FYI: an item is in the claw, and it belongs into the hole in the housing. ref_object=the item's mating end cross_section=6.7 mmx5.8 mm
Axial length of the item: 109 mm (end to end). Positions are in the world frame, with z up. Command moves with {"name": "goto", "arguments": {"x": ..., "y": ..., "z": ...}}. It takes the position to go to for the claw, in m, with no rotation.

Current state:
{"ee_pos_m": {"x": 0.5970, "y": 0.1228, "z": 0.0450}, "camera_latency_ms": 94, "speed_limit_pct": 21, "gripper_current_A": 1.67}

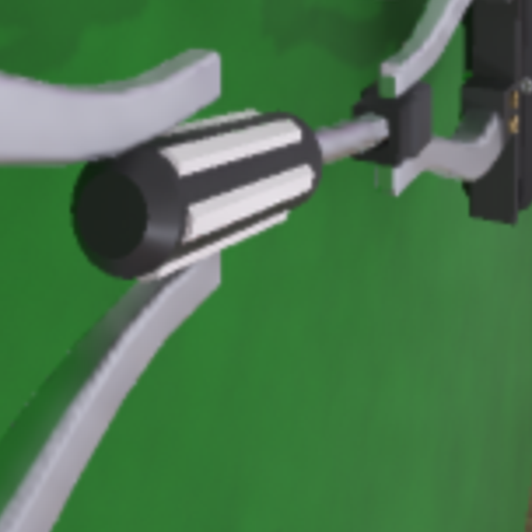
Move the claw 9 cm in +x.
{"name": "goto", "arguments": {"x": 0.6870, "y": 0.1228, "z": 0.0450}}
